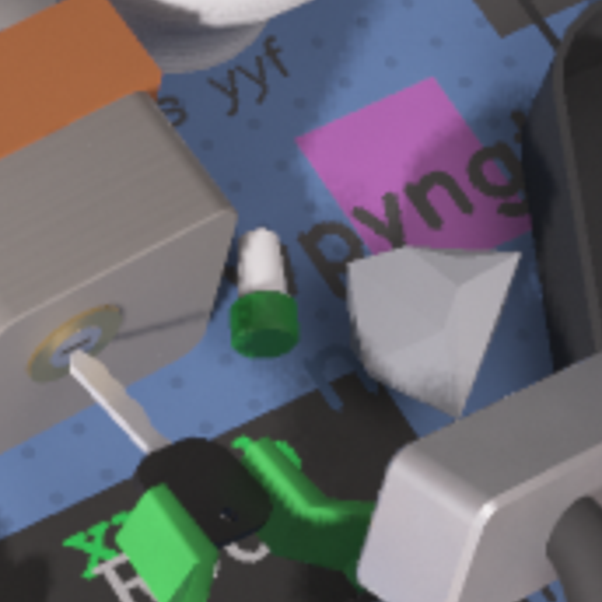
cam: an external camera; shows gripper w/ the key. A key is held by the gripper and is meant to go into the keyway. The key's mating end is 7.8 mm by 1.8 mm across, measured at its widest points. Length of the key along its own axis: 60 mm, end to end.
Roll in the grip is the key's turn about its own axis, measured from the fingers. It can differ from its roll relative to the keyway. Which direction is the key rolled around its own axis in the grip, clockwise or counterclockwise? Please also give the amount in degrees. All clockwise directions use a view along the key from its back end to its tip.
Can't tell exactly from this view: somewhere between 35 degrees clockwise and 13 degrees counterclockwise. A closer look or another angle would help.
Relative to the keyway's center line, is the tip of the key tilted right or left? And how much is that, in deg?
left, 7 degrees
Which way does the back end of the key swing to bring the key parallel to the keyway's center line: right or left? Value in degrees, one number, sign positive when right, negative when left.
-7
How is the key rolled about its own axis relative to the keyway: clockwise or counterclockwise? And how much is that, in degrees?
Can't tell exactly from this view: somewhere between 32 degrees clockwise and 16 degrees counterclockwise. I'd look again from closer, or from another side.
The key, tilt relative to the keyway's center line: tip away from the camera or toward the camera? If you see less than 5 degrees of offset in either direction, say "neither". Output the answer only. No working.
neither
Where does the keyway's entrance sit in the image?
(75,346)
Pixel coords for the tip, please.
(74,354)
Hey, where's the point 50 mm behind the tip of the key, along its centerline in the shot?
(213,504)
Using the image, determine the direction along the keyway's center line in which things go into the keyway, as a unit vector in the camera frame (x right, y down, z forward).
[-0.52, -0.80, 0.28]
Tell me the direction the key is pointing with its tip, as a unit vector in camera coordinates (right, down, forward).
[-0.60, -0.73, 0.33]
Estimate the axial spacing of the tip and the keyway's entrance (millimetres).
0.3 mm
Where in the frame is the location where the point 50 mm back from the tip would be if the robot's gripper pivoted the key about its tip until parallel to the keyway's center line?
(194,522)
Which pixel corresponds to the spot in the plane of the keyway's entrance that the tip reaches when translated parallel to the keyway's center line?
(74,353)
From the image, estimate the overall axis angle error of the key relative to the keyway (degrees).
7 degrees
